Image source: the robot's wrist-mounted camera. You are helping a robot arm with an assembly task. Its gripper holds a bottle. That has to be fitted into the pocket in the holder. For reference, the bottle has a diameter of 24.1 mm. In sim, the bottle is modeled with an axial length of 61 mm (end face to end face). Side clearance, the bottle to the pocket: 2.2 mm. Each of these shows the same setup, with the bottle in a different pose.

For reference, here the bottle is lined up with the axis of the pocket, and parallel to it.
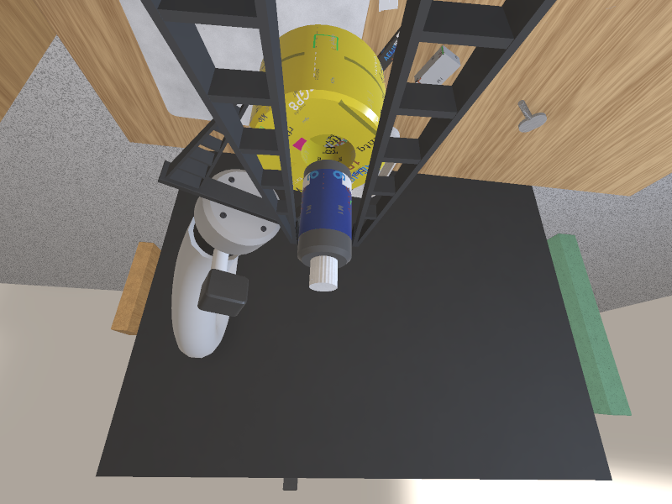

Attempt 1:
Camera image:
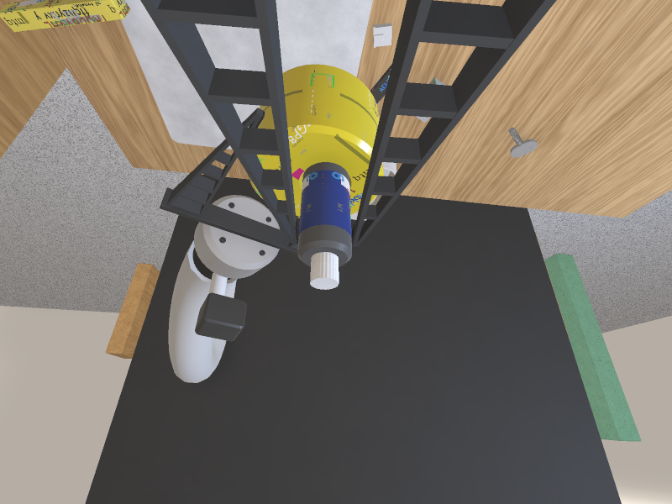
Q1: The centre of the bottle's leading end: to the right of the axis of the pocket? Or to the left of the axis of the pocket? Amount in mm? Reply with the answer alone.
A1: right, 0.3 mm
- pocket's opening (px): [325, 183]
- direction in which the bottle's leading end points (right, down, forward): [0.00, -0.86, 0.51]

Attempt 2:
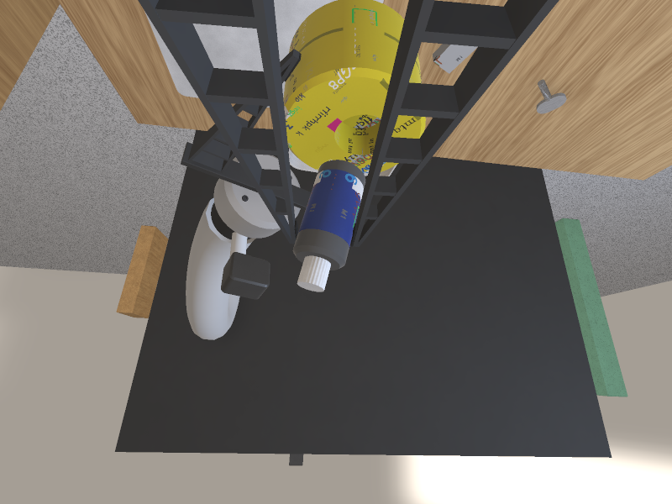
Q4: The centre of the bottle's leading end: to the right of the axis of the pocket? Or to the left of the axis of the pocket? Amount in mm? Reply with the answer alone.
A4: left, 9.8 mm
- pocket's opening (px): [362, 136]
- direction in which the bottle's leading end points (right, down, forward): [0.24, -0.90, 0.38]

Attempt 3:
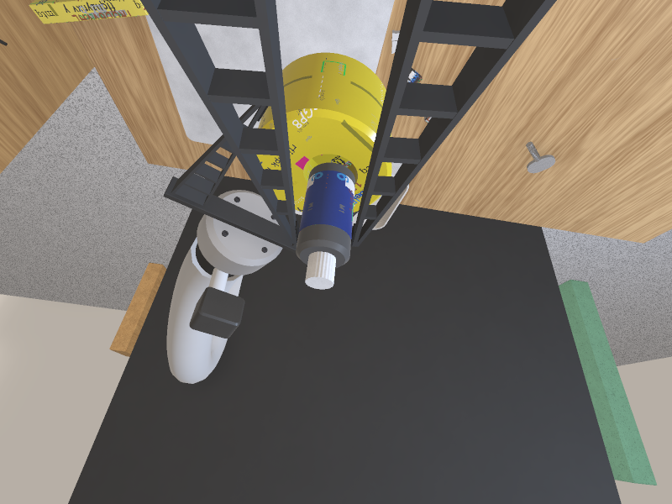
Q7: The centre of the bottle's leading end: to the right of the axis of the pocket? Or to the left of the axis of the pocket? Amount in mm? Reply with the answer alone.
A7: right, 1.0 mm
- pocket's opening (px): [330, 175]
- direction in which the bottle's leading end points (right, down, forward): [0.08, -0.85, 0.51]

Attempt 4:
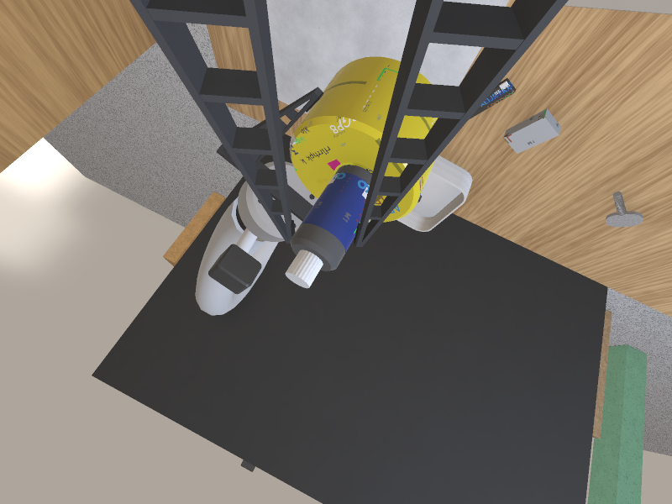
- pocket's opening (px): [358, 183]
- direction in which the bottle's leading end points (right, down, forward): [0.47, -0.79, 0.39]

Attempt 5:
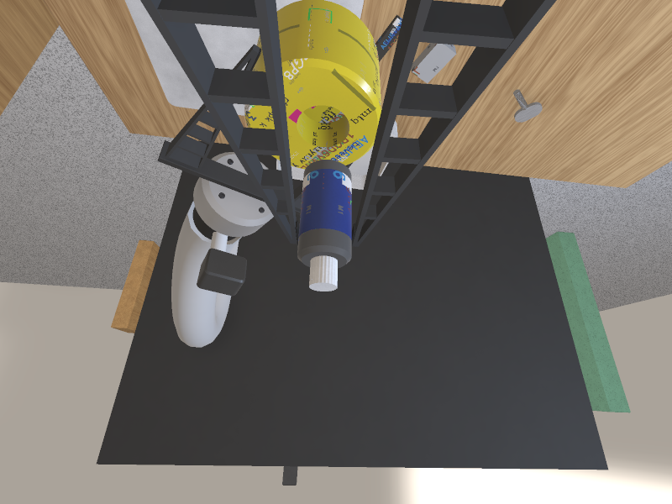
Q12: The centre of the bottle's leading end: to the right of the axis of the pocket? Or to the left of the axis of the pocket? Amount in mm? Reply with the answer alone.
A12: right, 3.4 mm
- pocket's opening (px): [323, 127]
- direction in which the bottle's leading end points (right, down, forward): [0.02, -0.91, 0.42]

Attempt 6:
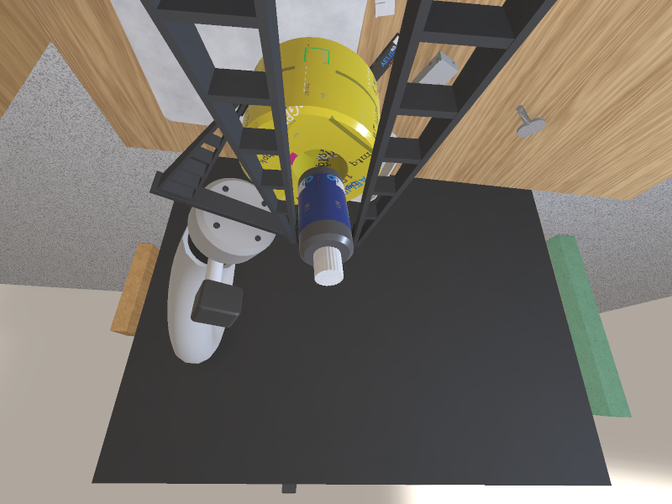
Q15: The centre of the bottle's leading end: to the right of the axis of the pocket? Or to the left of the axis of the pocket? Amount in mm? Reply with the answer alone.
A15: right, 0.3 mm
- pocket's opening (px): [320, 169]
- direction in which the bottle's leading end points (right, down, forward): [-0.09, -0.78, 0.61]
